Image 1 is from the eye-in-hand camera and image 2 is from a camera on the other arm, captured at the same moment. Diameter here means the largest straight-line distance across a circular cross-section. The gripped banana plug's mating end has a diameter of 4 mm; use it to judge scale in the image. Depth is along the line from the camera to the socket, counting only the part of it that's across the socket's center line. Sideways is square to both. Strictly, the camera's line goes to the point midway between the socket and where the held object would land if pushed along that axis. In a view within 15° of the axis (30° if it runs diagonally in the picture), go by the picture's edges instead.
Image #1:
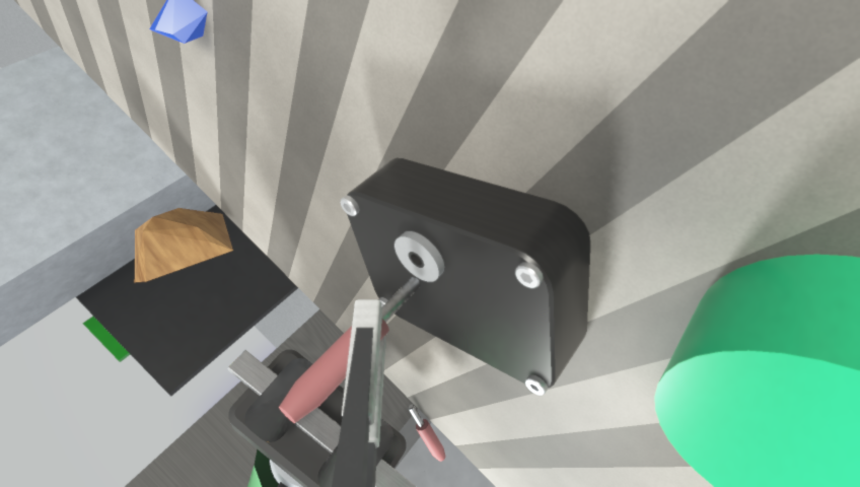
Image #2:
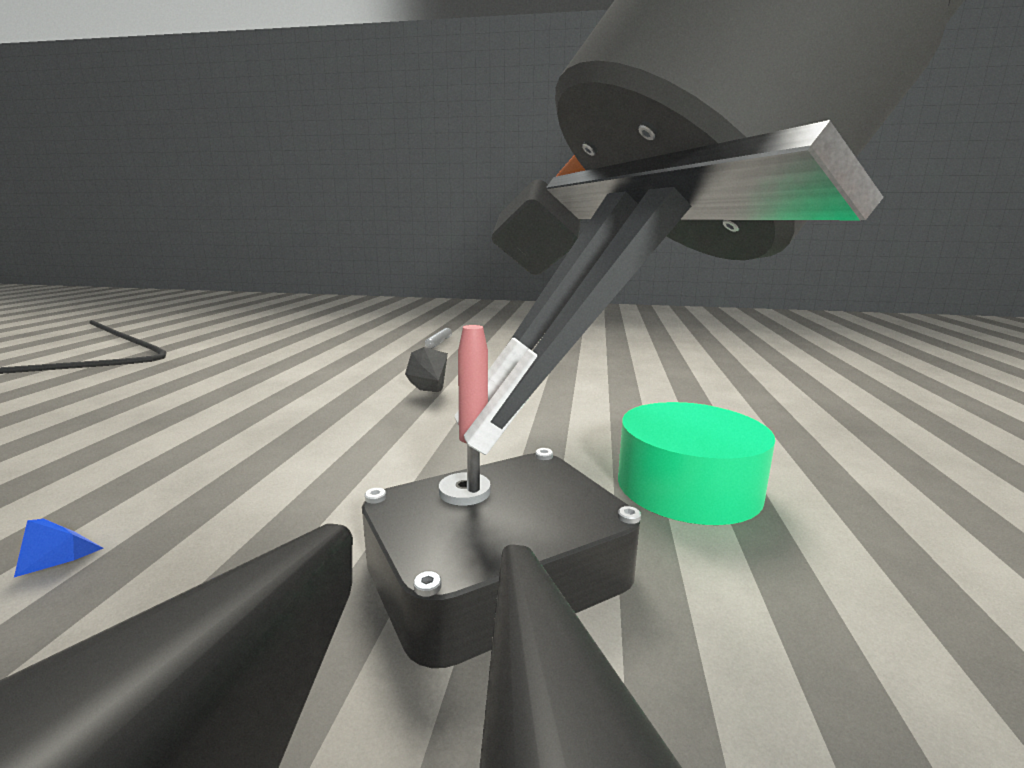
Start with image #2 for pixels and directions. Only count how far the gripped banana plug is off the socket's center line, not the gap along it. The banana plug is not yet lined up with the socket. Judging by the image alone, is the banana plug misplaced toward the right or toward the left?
Toward the right
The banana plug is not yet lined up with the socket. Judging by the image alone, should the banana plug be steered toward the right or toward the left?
Toward the left
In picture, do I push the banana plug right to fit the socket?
No
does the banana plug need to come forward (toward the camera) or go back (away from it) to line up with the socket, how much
back, 7.3 mm
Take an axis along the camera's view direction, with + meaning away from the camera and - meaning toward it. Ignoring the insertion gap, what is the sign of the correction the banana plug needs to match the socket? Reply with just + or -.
+
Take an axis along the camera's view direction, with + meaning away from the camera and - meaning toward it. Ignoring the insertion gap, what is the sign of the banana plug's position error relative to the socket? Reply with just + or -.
-
